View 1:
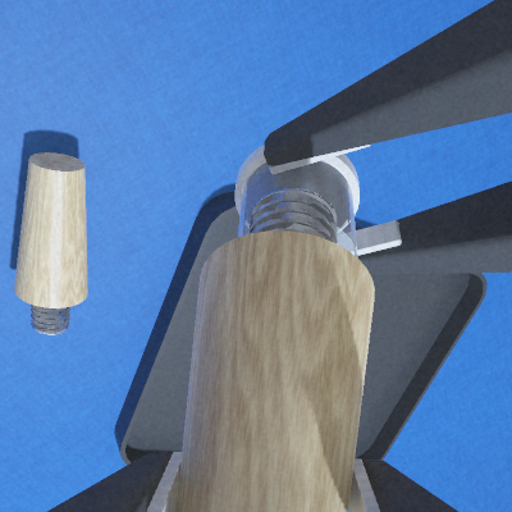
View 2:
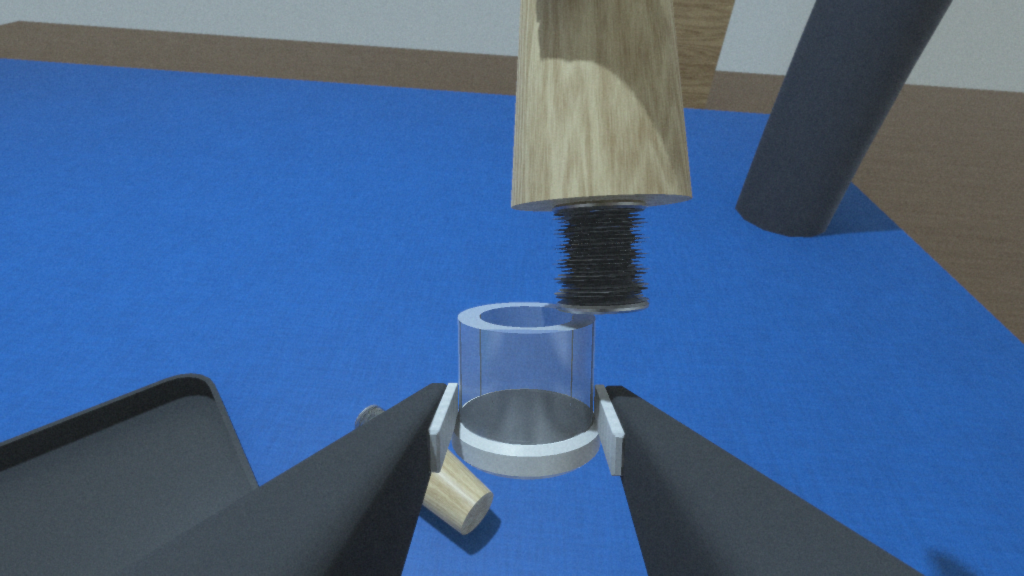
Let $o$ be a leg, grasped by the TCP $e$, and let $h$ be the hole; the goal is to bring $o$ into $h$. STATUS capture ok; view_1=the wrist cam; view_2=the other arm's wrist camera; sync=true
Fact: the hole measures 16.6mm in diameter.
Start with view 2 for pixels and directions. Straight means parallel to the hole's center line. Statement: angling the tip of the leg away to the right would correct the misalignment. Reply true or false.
false
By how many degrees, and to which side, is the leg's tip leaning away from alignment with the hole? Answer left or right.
3 degrees, right
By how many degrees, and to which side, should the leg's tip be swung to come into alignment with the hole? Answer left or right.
3 degrees, left
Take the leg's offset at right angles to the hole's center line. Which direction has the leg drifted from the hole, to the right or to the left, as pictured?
It has drifted to the right.
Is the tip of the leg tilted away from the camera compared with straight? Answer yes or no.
no
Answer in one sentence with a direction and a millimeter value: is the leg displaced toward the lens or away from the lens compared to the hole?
It is displaced 3.1 mm toward the lens.
